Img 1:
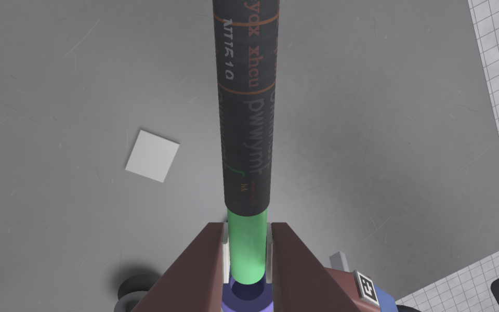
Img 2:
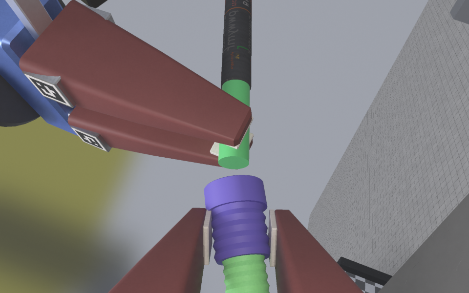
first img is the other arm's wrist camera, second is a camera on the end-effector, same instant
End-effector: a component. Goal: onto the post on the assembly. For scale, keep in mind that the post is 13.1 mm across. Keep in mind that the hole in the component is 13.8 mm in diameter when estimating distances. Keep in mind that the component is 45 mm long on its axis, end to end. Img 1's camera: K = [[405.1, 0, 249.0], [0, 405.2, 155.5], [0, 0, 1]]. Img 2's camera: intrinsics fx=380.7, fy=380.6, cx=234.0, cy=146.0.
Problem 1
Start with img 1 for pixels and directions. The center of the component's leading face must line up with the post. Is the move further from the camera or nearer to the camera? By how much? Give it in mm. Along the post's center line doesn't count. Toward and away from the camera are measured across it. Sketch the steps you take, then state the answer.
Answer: Img 1: leading end at x=247, y=283, post at x=247, y=268
Img 2: leading end at x=233, y=186, post at x=233, y=162
Let g be the gap along the axis, d the offset away from img 1's camera, and s the offset to the right in img 1
s ≈ 0.0 mm
In img 1 it looks 5.6 mm out along the axis: 0.54 g - 0.84 d = 5.6
In img 2 it looks 9.7 mm out along the axis: 0.91 g - 0.03 d - 0.42 s = 9.7
Solving: g = 10.7 mm, d = 0.2 mm
Final answer: 0.2 mm nearer
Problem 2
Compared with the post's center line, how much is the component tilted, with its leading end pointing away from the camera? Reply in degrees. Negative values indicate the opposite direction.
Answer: -9
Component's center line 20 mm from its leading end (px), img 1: x=247, y=301
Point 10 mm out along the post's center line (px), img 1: x=247, y=283
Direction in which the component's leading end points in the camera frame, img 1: [0.01, -0.64, -0.77]
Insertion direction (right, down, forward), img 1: [0.00, -0.75, -0.66]
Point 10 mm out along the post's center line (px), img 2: x=233, y=185
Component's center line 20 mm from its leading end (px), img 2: x=240, y=235
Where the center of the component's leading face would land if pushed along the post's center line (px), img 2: x=234, y=162
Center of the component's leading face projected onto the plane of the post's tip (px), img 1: x=247, y=268
